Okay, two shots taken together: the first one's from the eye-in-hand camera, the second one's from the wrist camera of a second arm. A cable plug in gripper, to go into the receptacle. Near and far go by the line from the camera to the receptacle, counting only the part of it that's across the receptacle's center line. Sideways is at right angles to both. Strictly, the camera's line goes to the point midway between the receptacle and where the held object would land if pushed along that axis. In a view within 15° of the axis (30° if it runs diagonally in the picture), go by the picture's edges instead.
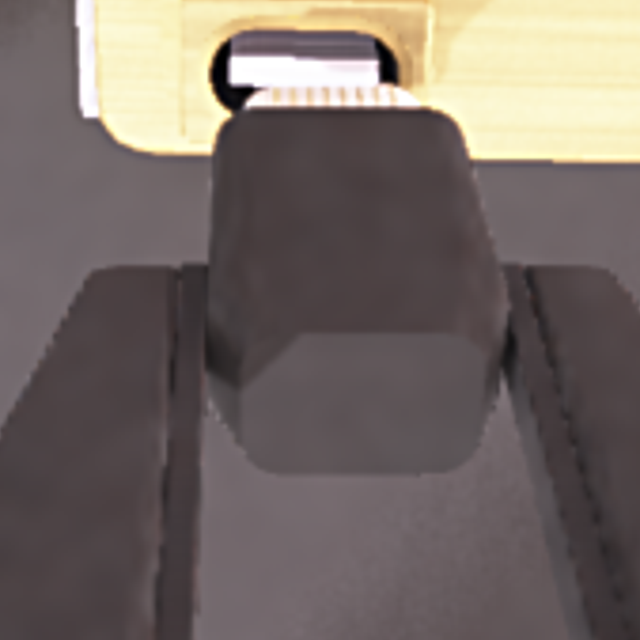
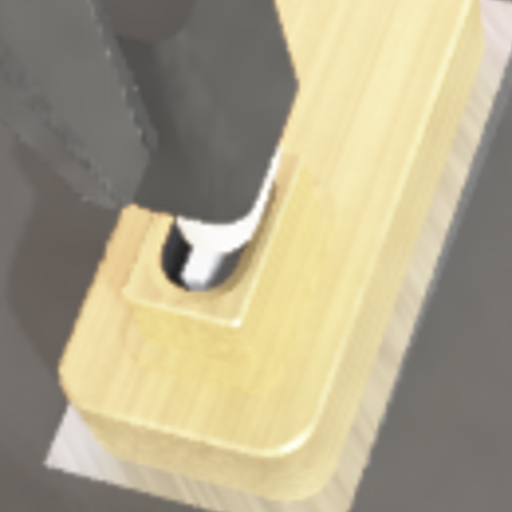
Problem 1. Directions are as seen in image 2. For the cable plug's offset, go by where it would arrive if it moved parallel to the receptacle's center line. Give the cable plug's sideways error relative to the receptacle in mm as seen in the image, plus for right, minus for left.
+3.1 mm
